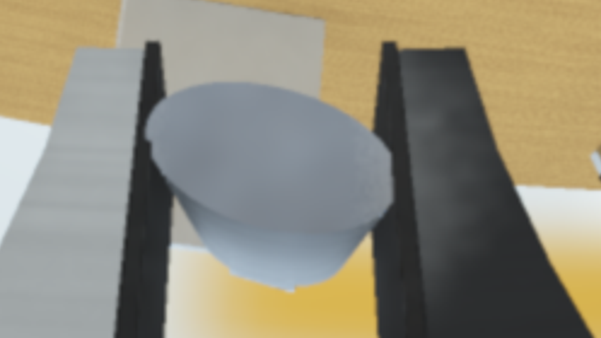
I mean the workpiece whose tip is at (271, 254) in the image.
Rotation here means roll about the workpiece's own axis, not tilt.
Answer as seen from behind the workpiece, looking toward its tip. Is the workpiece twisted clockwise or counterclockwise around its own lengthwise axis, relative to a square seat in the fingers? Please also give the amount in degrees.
clockwise, 17 degrees
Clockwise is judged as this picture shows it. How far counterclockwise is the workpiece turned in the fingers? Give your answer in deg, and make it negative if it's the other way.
-17
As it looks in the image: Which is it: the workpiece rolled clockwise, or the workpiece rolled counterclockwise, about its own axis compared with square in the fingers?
clockwise
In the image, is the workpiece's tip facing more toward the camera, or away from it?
away
